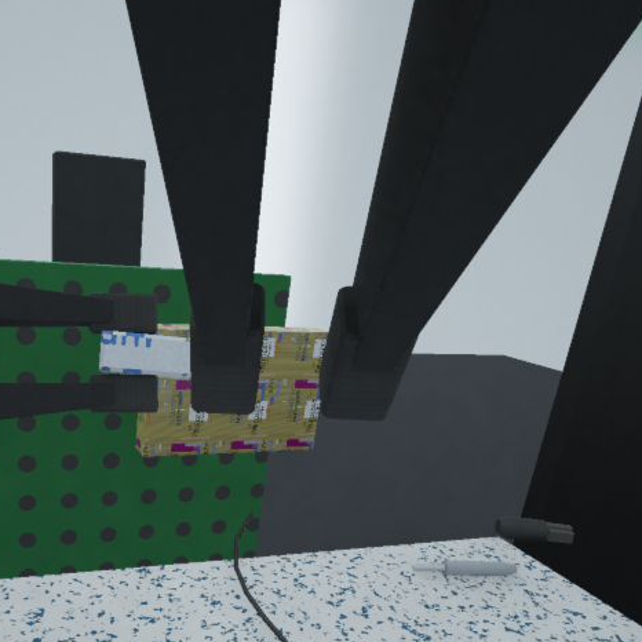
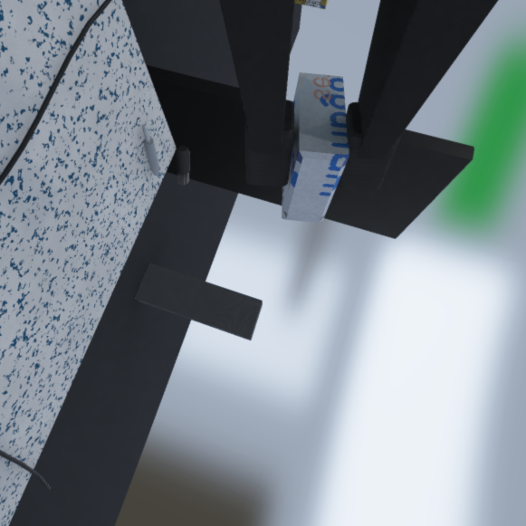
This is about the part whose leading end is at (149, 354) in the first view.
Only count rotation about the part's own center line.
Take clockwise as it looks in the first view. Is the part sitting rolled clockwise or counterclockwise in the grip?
clockwise
